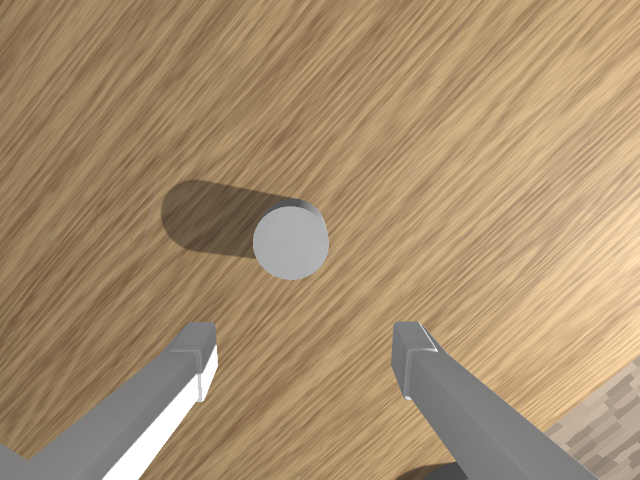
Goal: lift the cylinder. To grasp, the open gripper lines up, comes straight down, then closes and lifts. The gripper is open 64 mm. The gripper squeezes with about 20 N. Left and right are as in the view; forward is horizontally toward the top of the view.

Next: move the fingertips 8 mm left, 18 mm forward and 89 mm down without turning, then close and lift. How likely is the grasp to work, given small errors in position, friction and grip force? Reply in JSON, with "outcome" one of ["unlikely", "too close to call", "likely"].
{"outcome": "too close to call"}
